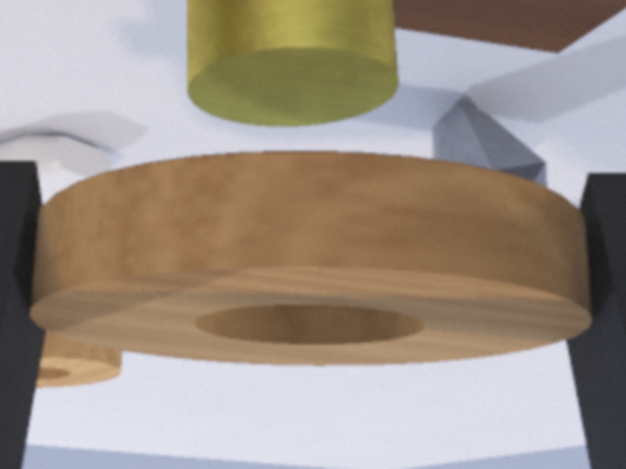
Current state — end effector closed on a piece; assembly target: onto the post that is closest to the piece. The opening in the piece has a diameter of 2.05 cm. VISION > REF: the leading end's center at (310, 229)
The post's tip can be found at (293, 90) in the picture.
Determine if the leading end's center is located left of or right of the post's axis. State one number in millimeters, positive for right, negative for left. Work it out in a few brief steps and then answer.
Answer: Leading end at (310, 229), post at (293, 90)
Gap along the axis ≈ 12.6 mm
Pushed straight on, it lands at (304, 100)
Its miss has a component of 10.8 px right
Scale that way ≈ 10.6 px/mm
Offset = 10.8 / 10.6 = 1.0 mm
Answer: 1.0

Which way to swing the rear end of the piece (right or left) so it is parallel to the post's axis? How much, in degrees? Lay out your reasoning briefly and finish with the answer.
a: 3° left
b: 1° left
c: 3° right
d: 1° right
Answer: Leading end at (310, 229)
10 mm back along its center line: (309, 340)
If it were straight, that would be at (315, 339)
The difference has a component of 6.1 px left
At about 11.33 px/mm, that's 6.1 / 11.33 = 0.5 mm
Its rear end leans asin(0.5 / 10) = 3° that way, so its leading end points right
Answer: c

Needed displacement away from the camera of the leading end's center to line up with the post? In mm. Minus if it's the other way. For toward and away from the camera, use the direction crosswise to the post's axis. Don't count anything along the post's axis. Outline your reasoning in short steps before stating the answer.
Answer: Leading end at (310, 229), post at (293, 90)
Gap along the axis ≈ 12.6 mm
Pushed straight on, it lands at (304, 100)
Its miss has a component of 11.4 px farther from the camera
Scale that way ≈ 3.95 px/mm
Offset = 11.4 / 3.95 = 2.9 mm
Answer: -2.9

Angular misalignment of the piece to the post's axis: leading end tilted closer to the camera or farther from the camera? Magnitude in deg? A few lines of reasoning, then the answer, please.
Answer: If it were straight, the piece would be seen about 74° from end-on
It's seen about 76° from end-on
Its rear end leans 76 - 74 = 2° farther from the camera, so its leading end points closer to the camera
Answer: 2° closer
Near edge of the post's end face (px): (290, 47)
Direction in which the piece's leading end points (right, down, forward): [0.01, -0.93, 0.38]
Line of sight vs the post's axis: 68°
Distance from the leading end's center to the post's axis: 3.1 mm
